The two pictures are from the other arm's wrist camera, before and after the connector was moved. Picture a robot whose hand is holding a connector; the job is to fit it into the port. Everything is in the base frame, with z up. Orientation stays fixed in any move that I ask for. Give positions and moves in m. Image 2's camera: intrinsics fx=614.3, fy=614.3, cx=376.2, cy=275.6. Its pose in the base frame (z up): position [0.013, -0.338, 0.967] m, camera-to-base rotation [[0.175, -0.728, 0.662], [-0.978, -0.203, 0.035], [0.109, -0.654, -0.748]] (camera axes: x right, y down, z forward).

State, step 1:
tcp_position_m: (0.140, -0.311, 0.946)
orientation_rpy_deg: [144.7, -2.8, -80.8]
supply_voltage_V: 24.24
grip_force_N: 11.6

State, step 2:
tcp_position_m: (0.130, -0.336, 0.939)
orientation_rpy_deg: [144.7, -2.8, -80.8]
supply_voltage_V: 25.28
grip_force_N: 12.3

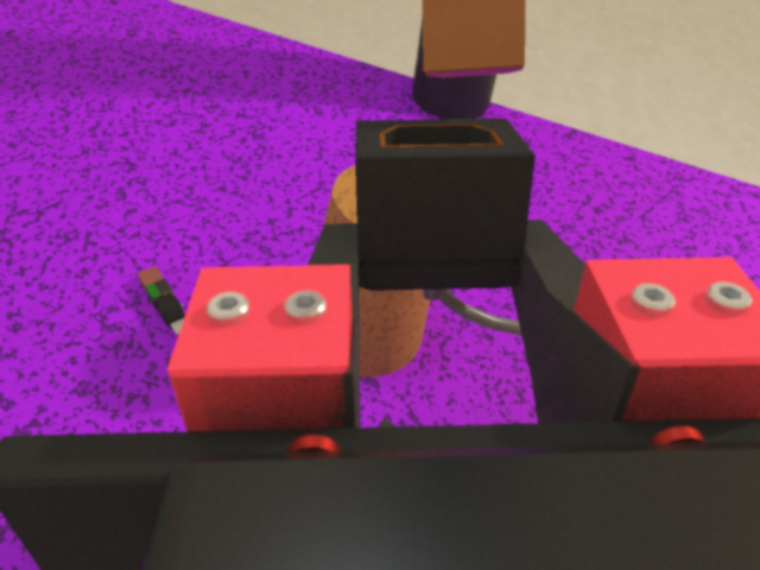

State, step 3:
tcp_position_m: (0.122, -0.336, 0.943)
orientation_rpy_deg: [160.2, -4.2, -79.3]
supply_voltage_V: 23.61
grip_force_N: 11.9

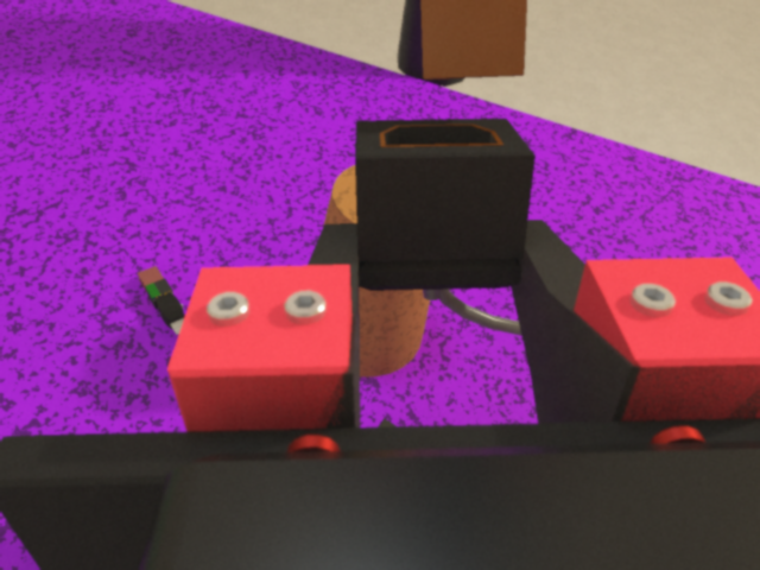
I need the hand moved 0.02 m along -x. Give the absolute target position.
(0.102, -0.336, 0.943)

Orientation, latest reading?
[160.2, -4.2, -79.3]

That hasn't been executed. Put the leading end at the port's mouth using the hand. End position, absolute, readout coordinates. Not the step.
(0.107, -0.332, 0.940)
